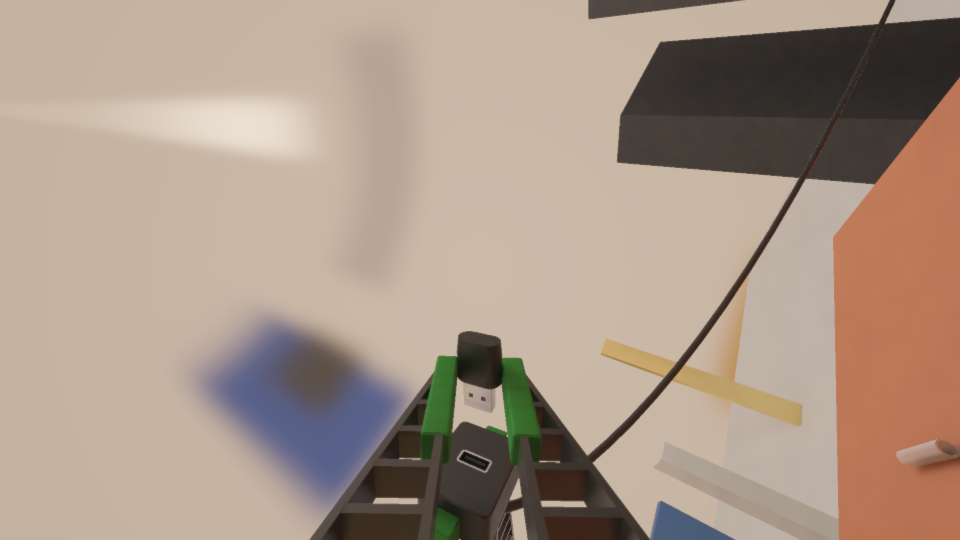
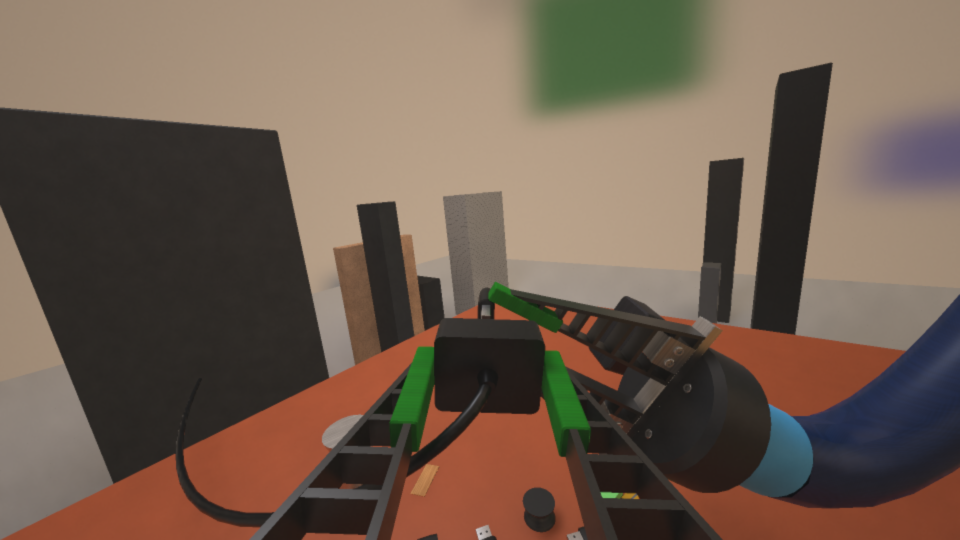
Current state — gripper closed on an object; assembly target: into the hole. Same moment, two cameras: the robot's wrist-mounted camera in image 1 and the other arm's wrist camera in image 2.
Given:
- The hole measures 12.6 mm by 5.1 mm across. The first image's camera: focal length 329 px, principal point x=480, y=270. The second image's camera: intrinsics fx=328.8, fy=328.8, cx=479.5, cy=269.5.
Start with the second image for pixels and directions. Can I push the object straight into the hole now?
No. Shift the object 0.8 mm right and 1.0 mm closer to the camera. Then push it straight in.
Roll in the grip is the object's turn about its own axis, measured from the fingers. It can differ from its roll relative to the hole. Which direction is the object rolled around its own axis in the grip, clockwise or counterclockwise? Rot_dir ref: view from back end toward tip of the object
Clockwise
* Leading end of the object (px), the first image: x=479, y=405
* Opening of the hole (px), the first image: x=474, y=460
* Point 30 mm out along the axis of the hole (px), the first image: x=476, y=399
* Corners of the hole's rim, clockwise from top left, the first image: x=463, y=450, x=490, y=462, x=485, y=471, x=458, y=459
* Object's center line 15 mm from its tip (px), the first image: x=479, y=373
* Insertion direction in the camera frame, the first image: [-0.04, 0.96, 0.27]
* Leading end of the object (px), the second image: x=485, y=326
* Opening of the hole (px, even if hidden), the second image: x=487, y=354
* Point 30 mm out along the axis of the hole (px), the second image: x=486, y=321
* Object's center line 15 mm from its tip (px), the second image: x=486, y=312
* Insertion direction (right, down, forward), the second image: [-0.01, 0.30, -0.96]
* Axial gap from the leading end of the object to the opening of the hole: 27.1 mm
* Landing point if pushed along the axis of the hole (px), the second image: x=485, y=356
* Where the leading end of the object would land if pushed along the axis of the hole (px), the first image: x=477, y=460
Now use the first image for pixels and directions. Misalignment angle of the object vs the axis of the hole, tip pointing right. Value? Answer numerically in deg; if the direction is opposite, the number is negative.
2.4
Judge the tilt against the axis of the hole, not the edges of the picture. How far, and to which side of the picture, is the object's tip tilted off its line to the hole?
2.4° to the right
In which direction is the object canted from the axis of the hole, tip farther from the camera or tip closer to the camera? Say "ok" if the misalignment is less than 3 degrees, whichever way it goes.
ok
